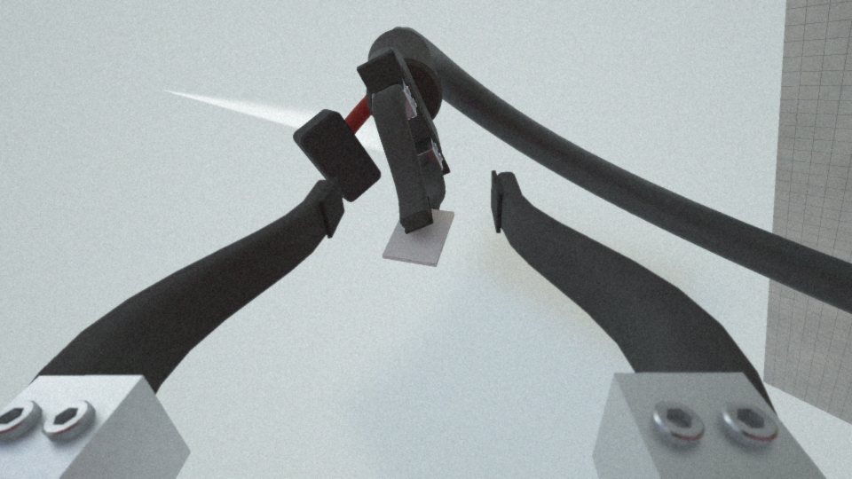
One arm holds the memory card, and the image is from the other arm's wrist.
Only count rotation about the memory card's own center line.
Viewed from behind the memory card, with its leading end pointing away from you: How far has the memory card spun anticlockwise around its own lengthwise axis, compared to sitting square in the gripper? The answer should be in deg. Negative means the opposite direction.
17.4
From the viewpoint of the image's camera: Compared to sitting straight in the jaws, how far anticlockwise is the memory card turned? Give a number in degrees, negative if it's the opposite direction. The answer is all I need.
-17.4
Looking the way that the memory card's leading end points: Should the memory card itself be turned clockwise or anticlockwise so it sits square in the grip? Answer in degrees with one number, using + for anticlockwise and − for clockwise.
-17.4
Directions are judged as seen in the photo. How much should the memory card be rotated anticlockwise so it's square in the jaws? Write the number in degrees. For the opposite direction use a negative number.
17.4
